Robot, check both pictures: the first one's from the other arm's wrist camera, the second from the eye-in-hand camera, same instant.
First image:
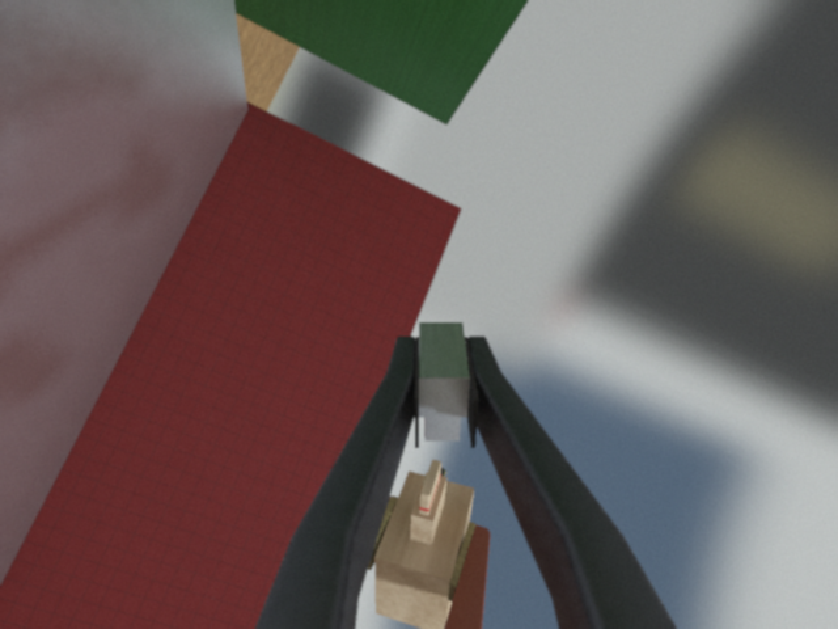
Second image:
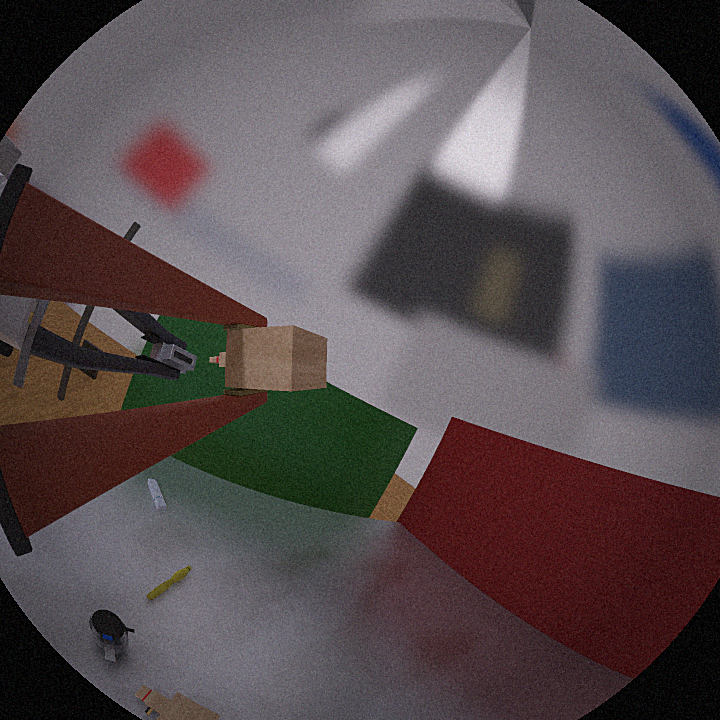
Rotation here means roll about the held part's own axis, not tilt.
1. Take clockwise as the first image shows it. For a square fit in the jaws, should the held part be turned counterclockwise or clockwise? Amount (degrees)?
3 degrees clockwise
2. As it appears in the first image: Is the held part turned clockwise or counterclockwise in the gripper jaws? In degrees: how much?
3 degrees counterclockwise
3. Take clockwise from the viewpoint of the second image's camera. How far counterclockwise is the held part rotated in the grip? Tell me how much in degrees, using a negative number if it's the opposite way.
-3
